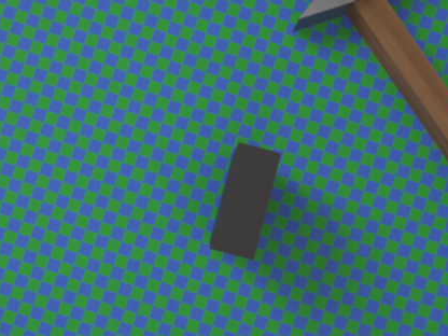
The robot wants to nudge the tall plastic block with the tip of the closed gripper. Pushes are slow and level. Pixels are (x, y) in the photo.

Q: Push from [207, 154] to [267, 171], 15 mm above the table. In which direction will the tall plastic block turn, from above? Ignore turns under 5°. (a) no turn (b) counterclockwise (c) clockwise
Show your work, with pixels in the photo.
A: In the photo, it goes mostly right.
The center of mass is at [241, 202].
The push's line passes above the center of mass.
Pushing right, above the center of mass, turns it clockwise.
Answer: c
